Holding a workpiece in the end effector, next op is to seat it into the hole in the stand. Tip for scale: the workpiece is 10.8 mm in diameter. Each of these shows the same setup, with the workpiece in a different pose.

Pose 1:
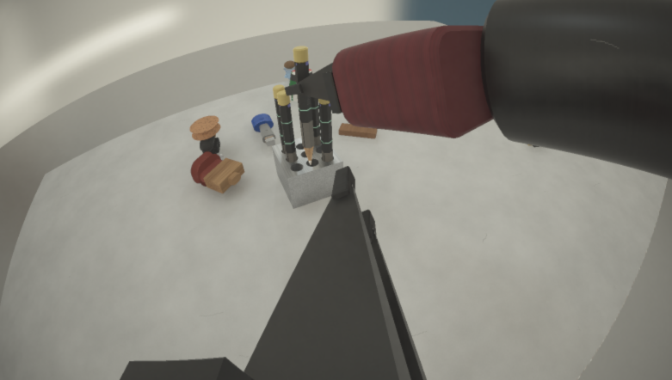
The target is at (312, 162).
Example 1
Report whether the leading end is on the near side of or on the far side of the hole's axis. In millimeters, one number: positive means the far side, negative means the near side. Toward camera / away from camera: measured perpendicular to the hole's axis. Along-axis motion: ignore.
-11.6

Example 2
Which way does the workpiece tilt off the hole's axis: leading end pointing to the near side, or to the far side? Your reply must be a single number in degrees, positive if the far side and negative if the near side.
0

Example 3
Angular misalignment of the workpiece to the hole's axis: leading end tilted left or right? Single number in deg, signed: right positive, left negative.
0

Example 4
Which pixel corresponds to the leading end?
(310, 164)

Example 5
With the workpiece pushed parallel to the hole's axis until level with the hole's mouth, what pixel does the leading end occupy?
(311, 170)

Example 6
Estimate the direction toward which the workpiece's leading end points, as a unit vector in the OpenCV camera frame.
[-0.02, 0.71, 0.71]

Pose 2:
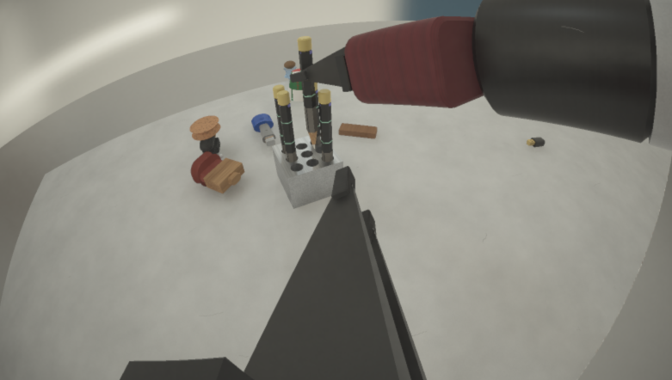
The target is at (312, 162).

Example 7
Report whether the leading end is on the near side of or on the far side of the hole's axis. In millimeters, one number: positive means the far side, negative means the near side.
8.2

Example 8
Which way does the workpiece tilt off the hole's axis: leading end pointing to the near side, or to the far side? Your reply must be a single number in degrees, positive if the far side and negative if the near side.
2

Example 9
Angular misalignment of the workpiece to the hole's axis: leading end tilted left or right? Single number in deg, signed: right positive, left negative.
1

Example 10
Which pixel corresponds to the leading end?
(314, 148)

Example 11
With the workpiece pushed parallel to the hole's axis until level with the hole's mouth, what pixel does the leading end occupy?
(315, 157)

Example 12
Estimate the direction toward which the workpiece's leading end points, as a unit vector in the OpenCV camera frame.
[0.00, 0.69, 0.73]

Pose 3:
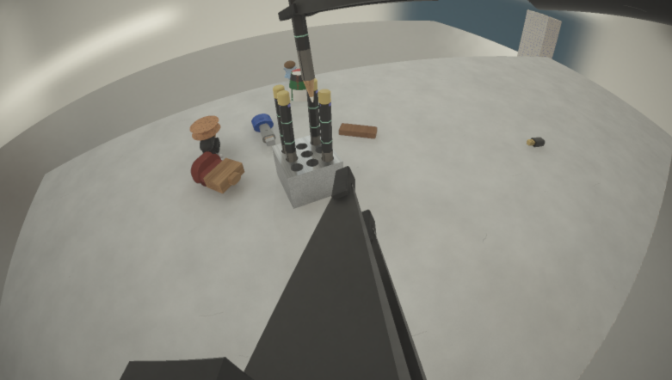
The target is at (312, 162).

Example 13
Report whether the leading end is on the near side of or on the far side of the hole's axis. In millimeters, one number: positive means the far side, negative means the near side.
-1.6

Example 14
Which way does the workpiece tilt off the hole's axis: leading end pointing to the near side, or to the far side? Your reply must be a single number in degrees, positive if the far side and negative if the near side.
-2

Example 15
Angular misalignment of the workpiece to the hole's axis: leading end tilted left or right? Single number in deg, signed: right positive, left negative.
6

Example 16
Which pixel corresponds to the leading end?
(312, 102)

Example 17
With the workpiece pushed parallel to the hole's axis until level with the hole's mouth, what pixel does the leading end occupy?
(317, 163)

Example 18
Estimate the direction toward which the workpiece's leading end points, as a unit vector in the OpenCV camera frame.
[0.08, 0.72, 0.69]

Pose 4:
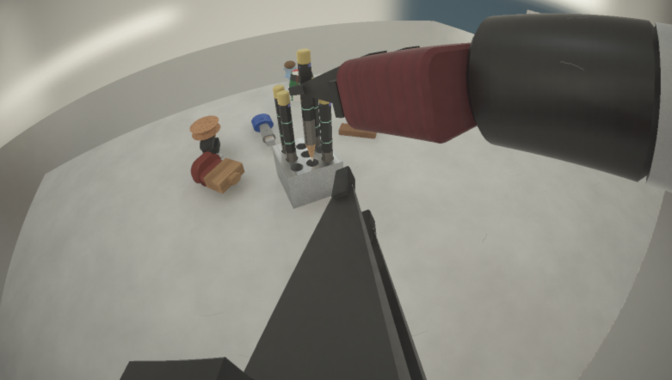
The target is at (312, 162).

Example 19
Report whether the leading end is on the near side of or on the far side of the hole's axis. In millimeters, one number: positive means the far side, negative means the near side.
0.0

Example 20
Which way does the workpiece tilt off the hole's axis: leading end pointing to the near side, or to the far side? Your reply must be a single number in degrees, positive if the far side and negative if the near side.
0

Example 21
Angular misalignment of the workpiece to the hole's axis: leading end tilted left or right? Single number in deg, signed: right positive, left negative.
0

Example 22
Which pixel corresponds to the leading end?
(312, 161)

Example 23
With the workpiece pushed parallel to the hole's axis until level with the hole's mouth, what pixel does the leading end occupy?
(312, 162)

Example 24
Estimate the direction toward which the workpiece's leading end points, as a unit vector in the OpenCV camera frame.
[-0.02, 0.71, 0.71]
